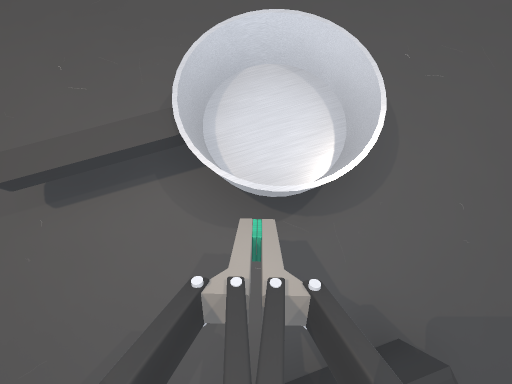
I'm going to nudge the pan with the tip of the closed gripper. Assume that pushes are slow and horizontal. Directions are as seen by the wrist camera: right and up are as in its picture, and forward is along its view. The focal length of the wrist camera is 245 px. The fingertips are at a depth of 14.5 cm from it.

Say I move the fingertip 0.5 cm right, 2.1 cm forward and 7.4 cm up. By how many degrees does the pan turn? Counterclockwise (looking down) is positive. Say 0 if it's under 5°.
0

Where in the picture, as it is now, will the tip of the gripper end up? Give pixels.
[264, 116]

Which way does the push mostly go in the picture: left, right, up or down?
up
